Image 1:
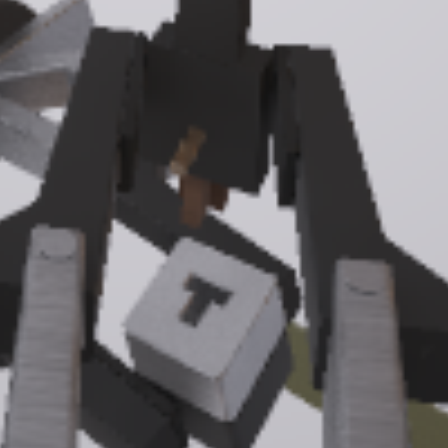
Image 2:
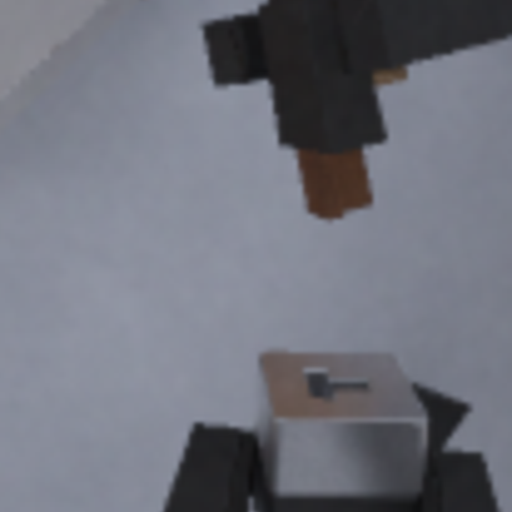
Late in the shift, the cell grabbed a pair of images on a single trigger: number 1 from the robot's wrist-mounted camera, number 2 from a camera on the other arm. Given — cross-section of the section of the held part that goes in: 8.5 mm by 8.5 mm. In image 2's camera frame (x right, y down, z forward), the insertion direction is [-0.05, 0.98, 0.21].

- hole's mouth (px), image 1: [199, 301]
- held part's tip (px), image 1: [198, 210]
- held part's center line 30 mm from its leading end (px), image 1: [209, 59]
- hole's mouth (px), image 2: [339, 383]
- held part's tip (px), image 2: [344, 210]
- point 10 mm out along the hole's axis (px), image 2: [343, 320]
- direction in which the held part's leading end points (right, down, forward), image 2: [0.20, 0.98, 0.09]
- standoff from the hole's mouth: 25.4 mm
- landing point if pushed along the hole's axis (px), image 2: [332, 368]
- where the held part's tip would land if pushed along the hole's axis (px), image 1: [222, 312]

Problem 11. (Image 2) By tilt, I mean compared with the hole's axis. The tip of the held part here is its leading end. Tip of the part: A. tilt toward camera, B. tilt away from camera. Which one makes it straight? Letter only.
B

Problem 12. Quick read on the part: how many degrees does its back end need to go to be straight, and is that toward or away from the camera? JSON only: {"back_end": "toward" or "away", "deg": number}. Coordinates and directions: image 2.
{"back_end": "toward", "deg": 5}

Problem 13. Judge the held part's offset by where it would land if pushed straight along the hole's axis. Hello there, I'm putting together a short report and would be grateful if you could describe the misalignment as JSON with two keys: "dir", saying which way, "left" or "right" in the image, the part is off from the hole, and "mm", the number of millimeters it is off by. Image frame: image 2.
{"dir": "left", "mm": 1.1}

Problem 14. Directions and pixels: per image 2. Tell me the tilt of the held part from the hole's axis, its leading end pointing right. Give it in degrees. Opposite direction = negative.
+15

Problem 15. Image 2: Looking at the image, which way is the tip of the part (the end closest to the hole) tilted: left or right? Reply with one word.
right

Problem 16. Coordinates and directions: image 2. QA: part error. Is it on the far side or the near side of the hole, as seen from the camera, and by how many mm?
Far side, 4.8 mm

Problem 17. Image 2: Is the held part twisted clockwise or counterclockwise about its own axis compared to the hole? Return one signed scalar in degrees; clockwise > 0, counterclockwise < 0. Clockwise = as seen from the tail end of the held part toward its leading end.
-13

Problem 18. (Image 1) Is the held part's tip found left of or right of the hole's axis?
right

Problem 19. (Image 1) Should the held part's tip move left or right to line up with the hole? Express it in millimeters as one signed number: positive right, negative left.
-3.7
